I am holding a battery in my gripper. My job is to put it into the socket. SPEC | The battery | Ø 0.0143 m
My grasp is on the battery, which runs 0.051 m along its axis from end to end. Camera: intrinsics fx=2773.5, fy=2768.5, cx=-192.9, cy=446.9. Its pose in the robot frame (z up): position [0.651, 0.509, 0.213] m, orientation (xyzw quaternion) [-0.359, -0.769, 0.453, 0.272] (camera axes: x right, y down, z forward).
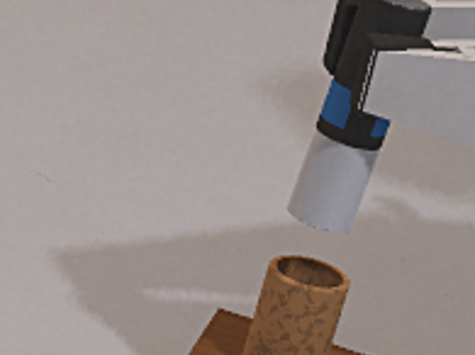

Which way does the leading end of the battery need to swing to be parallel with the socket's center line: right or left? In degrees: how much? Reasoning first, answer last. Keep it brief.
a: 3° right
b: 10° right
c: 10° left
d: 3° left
Leading end at (318, 219)
30 mm back along its center line: (366, 88)
If it were straight, that would be at (357, 88)
The difference has a component of 8.6 px right
At about 4.89 px/mm, that's 8.6 / 4.89 = 1.8 mm
Its tail end leans asin(1.8 / 30) = 3° that way, so its leading end points left
=> a

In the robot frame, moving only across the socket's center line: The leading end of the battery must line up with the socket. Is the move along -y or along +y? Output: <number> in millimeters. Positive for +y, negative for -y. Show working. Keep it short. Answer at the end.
Move right ≈ 1.5 mm, along [-0.36, 0.93, -0.09]
Move farther from the camera ≈ 11.0 mm, along [-0.93, -0.36, 0.01]
y: 1.5 × 0.93 + 11.0 × -0.36 = -2.6 mm
=> -2.6

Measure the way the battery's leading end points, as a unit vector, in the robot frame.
[0.11, -0.12, -0.99]

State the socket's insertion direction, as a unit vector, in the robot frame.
[0.03, -0.09, -1.00]

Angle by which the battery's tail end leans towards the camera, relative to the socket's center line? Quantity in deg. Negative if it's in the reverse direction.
-4

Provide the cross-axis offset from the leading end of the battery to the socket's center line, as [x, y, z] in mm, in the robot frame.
[-10.8, -2.6, 0.0]

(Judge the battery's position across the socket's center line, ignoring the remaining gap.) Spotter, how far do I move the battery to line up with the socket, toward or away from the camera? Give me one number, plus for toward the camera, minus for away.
-11.0 mm

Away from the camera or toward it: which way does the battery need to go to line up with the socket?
away
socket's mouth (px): (309, 272)
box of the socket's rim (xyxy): [276, 257, 343, 287]
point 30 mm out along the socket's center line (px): (347, 146)
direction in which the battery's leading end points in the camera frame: [-0.25, 0.87, 0.41]
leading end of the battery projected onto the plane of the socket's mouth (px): (297, 288)
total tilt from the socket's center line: 5°
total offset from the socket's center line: 11.1 mm
